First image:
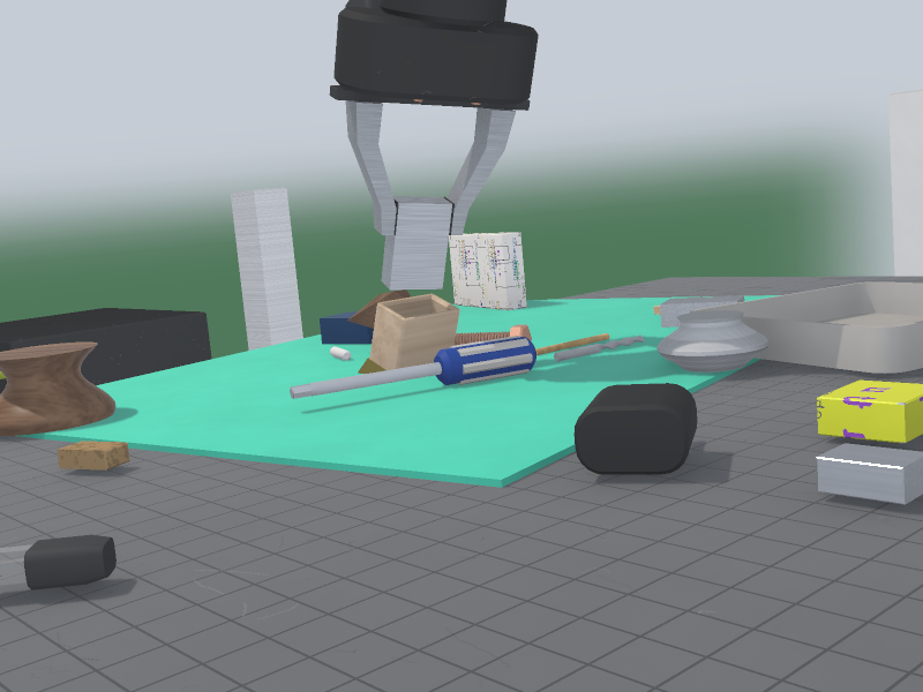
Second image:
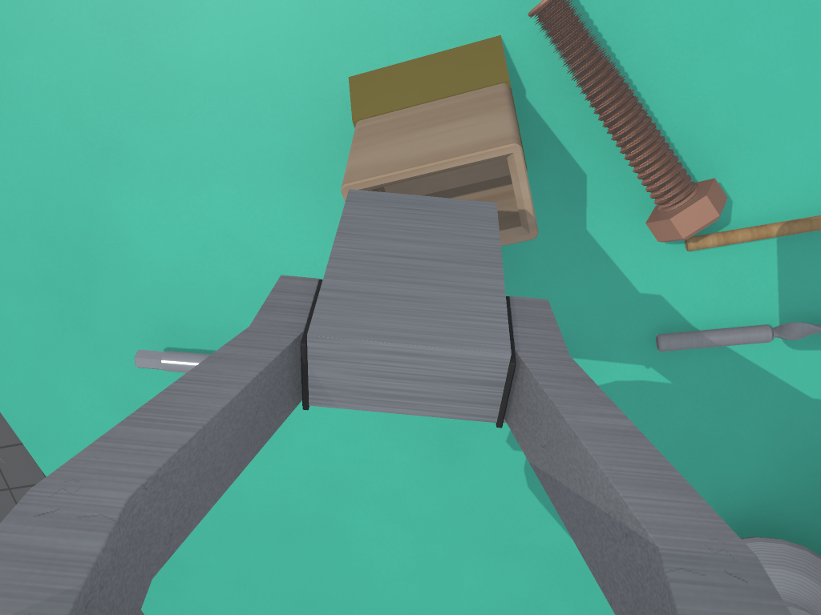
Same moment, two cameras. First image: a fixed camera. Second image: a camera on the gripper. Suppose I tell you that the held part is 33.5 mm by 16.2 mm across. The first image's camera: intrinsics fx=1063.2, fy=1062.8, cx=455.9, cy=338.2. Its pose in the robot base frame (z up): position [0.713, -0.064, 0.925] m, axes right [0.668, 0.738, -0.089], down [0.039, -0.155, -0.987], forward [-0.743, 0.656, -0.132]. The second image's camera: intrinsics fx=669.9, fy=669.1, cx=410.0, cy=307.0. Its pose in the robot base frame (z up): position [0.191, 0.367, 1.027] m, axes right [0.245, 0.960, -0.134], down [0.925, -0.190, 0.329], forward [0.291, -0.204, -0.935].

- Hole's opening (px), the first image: (419, 306)
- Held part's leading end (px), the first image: (411, 285)
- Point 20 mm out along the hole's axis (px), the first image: (423, 275)
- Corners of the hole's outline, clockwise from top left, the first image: (385, 304), (431, 296), (452, 308), (405, 316)
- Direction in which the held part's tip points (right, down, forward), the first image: [-0.12, 0.93, 0.36]
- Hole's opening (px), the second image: (441, 213)
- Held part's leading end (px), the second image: (419, 226)
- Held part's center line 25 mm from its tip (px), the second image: (414, 288)
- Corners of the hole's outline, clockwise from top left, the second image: (358, 196), (507, 161), (522, 229), (382, 259)
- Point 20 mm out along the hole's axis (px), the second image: (441, 259)
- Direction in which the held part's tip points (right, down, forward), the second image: [0.06, -0.60, 0.80]
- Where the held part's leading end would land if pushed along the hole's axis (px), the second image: (421, 199)
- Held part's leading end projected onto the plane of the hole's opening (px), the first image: (409, 303)
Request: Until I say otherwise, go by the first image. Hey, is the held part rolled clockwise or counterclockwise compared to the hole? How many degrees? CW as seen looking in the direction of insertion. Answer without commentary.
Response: 20.0° clockwise
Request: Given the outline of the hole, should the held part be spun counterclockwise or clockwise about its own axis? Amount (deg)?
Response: 20.0° counterclockwise
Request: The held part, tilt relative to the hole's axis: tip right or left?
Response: Right
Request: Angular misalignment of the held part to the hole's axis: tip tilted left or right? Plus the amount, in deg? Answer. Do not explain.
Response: 2.4° right
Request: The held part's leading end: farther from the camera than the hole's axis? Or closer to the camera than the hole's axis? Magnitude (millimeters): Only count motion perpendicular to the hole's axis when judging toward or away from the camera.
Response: 1.1 mm farther
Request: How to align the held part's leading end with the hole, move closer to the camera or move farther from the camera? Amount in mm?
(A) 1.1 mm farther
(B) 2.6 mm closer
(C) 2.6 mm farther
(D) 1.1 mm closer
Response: D
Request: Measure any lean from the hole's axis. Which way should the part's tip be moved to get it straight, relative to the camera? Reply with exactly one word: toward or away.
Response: away
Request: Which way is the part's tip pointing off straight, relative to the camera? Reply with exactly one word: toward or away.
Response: toward
